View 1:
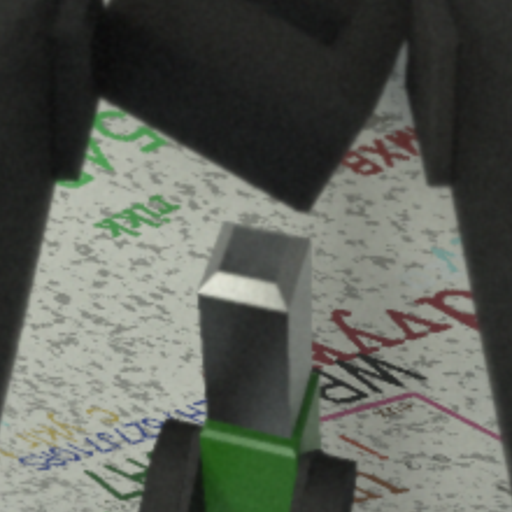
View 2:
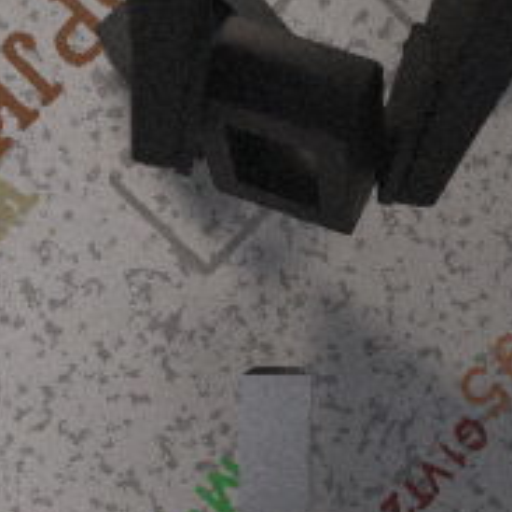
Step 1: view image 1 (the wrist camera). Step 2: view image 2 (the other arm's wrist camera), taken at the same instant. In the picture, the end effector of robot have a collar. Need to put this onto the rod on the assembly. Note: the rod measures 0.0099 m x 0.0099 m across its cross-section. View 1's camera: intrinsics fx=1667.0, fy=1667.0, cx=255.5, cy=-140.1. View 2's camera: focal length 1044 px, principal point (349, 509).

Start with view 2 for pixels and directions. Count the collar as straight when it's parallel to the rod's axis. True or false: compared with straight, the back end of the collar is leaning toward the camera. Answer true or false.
false
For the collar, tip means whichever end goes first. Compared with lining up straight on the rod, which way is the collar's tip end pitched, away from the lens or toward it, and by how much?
Toward the lens, 7°
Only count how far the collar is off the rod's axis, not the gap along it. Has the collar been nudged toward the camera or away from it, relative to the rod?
Toward it
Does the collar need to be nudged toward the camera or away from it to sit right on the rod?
Away from it
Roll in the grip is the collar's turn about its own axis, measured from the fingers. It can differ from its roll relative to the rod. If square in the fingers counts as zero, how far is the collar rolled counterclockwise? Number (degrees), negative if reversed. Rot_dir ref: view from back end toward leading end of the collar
-19
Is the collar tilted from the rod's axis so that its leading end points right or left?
Left
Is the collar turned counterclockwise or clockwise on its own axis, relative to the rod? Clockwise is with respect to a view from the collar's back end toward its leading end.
Clockwise
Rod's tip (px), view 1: (254, 254)
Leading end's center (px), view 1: (230, 73)
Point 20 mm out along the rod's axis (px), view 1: (248, 125)
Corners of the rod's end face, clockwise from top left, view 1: (234, 225), (290, 237), (275, 284), (217, 271)
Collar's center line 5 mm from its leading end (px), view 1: (250, 36)
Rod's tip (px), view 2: (277, 371)
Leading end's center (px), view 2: (273, 168)
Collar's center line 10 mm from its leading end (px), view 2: (300, 115)
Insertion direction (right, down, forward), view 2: [0.00, 0.99, -0.12]
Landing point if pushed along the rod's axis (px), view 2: (272, 366)
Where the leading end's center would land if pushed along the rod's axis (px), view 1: (241, 275)
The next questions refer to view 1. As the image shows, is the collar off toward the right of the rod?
No
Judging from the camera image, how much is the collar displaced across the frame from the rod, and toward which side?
1.5 mm toward the left
